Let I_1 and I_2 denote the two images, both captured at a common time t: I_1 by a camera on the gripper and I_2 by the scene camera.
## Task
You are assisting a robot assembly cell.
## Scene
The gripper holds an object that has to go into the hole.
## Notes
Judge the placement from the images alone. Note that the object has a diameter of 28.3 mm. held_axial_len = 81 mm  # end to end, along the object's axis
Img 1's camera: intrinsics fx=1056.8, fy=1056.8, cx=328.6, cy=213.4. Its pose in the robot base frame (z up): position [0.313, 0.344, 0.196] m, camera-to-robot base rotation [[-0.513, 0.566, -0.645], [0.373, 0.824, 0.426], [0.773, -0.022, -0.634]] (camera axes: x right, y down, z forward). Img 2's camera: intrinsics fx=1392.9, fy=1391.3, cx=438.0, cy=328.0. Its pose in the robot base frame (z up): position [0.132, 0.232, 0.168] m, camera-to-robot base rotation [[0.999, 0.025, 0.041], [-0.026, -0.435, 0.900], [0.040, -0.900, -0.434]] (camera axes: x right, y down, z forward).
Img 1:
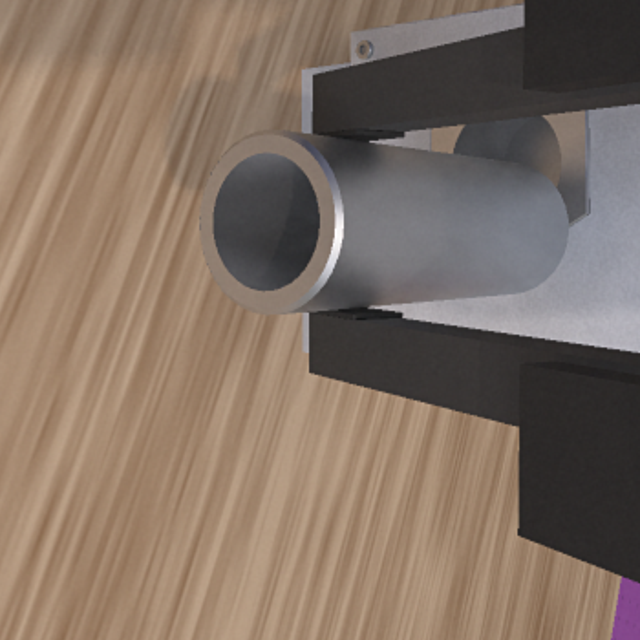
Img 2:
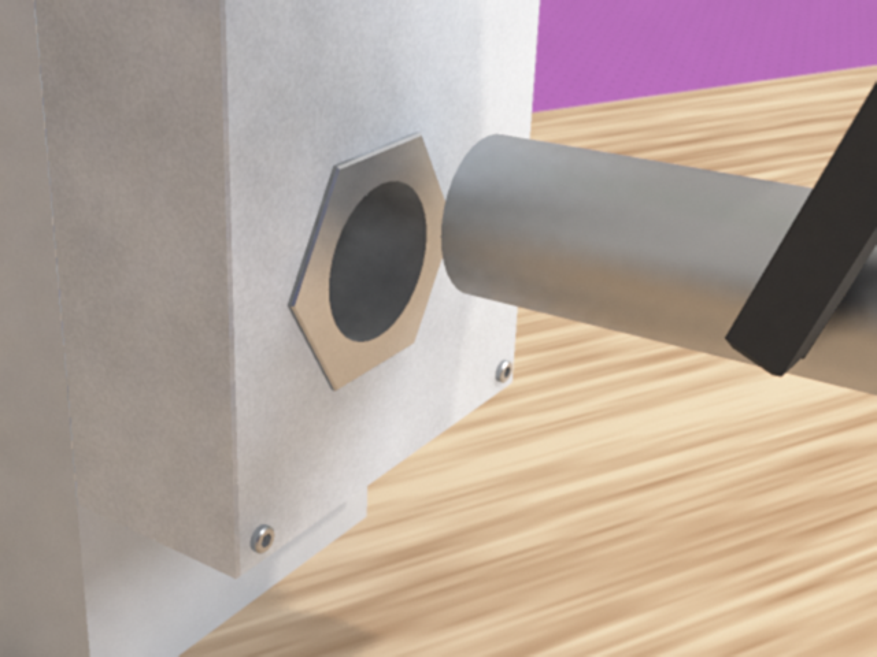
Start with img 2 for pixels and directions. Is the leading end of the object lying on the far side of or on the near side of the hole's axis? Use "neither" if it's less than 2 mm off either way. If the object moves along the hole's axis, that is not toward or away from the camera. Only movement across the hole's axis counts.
Far side
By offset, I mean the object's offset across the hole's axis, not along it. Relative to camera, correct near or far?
Near
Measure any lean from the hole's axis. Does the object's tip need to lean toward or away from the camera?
It needs to lean toward the camera.
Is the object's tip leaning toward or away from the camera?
It's leaning away from the camera.
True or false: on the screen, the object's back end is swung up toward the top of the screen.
True
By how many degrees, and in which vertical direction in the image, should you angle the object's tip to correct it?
3° up
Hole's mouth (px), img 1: (504, 164)
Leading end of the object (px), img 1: (506, 228)
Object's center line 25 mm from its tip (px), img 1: (448, 226)
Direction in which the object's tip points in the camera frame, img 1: [0.59, 0.02, 0.81]
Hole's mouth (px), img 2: (379, 262)
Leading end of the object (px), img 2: (486, 215)
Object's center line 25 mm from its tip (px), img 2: (616, 242)
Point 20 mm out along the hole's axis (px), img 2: (478, 292)
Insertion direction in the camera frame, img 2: [-0.83, -0.27, 0.49]
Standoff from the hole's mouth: 11.9 mm
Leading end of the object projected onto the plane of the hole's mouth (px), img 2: (429, 199)
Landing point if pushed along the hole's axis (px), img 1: (533, 228)
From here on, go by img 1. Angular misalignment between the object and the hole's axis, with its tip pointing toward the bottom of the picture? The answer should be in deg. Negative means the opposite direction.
1
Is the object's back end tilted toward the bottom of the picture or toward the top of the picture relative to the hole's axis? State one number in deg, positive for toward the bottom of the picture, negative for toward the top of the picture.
-1
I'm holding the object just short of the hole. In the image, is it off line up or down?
down
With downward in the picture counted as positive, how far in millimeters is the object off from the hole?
+14.0 mm
